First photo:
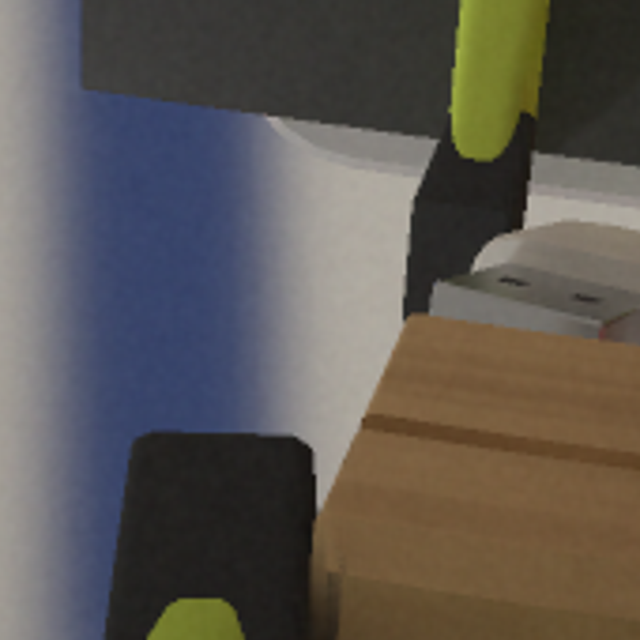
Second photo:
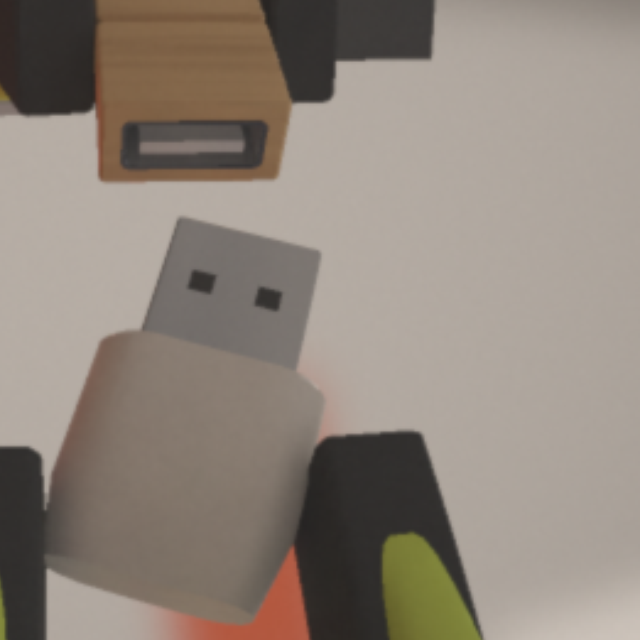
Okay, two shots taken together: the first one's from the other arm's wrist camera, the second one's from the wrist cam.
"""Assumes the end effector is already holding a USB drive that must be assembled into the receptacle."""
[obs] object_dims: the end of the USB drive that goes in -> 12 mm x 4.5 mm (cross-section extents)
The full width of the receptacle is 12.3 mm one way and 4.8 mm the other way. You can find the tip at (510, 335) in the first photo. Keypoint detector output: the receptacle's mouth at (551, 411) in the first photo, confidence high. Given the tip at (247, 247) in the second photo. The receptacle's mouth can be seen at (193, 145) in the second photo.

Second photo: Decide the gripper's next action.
Tilt the USB drive's tail end 21 degrees to the right and 5 degrees toward the viewer, pivoting on its tip. Shift the USB drive 3.0 mm to the left and 1.6 mm toward the viewer. Then guide it straight in.

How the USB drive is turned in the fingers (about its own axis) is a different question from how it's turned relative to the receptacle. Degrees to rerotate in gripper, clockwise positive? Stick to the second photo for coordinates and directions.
+2°

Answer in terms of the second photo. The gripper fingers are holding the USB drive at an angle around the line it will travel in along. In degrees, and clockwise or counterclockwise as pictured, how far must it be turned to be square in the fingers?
2 degrees, clockwise
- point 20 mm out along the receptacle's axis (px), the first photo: (570, 286)
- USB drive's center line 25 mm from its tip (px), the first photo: (632, 286)
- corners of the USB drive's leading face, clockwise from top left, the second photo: (178, 213), (323, 249), (313, 279), (175, 244)
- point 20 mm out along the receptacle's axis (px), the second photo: (221, 320)
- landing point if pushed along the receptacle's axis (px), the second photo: (228, 152)
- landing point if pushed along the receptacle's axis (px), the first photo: (491, 416)

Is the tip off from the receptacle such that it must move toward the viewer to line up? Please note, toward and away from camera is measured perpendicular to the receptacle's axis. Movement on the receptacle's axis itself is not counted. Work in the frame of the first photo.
yes

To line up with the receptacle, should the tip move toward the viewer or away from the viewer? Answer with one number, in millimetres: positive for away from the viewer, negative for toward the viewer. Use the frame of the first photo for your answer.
-1.0

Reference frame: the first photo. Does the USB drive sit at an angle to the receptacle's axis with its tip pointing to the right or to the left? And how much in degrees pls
left, 20 degrees
